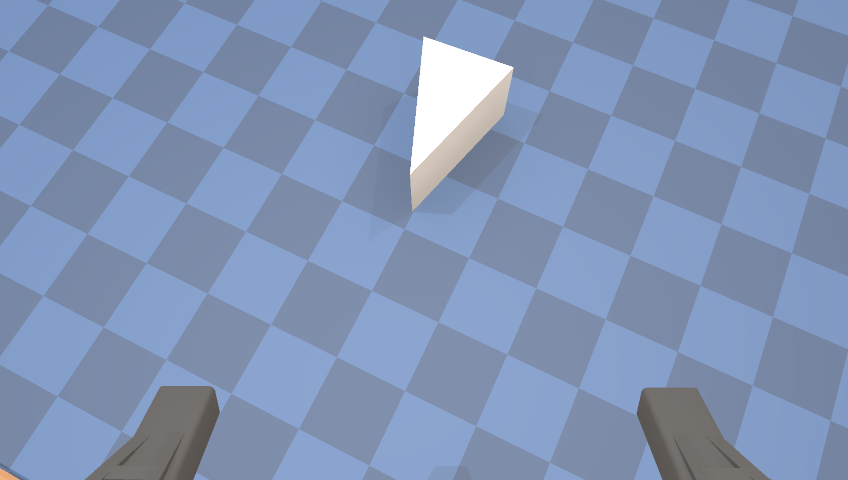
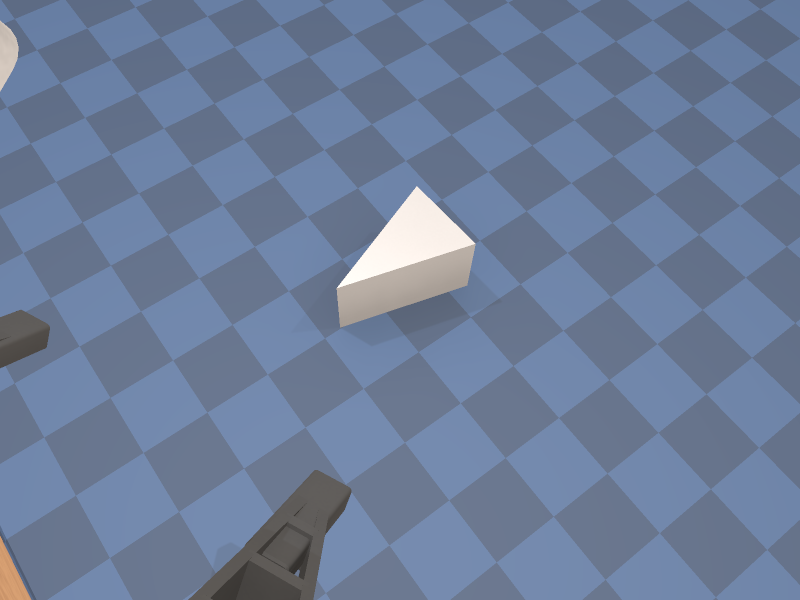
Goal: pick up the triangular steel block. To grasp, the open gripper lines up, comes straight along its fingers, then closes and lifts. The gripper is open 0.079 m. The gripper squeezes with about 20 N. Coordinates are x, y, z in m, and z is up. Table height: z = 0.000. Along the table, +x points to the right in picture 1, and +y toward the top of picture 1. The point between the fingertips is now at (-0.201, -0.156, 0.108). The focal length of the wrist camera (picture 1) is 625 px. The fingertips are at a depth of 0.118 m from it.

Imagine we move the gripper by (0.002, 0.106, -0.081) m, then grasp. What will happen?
It's held firmly, and lifts cleanly.

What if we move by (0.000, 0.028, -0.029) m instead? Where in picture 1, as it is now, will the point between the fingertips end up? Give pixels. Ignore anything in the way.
(427, 296)

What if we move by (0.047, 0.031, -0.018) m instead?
(631, 272)

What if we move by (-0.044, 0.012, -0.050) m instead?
(264, 375)
